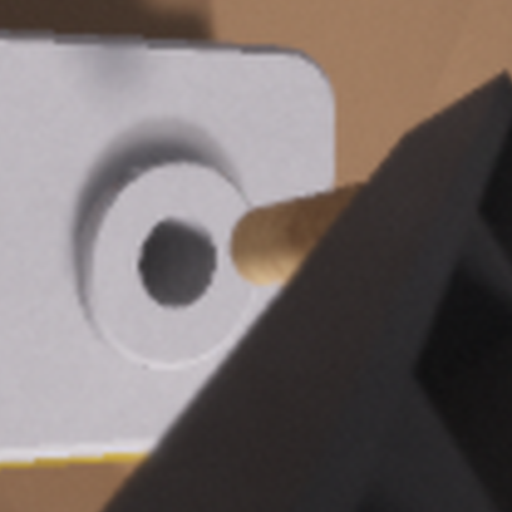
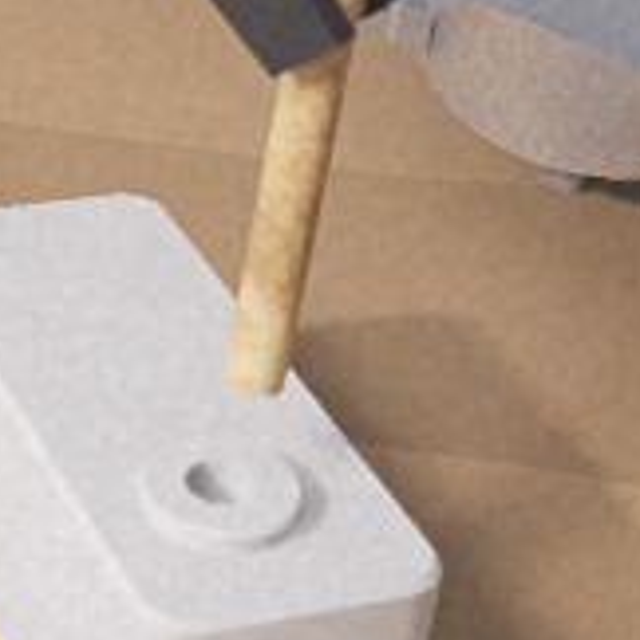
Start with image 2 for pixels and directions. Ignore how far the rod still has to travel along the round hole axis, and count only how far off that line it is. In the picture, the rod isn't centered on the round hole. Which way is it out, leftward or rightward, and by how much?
Rightward, 1.4 mm
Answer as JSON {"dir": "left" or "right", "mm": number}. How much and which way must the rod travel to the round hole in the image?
{"dir": "left", "mm": 1.4}
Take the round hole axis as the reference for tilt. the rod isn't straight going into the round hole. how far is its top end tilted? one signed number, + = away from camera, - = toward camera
+4°
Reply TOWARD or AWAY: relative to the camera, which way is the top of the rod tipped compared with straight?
AWAY
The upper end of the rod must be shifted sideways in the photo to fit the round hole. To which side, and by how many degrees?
Left, 2°
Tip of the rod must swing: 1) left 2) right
2
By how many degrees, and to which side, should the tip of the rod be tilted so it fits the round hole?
2° to the right
